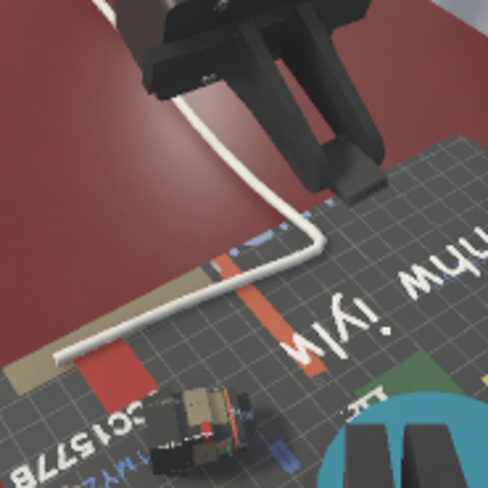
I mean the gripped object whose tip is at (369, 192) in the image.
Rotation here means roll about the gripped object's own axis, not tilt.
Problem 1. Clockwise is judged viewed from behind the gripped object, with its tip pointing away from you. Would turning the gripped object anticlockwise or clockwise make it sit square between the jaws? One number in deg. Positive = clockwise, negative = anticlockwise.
-7
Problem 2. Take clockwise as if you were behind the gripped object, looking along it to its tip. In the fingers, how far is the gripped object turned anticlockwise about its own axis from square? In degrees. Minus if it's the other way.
-7
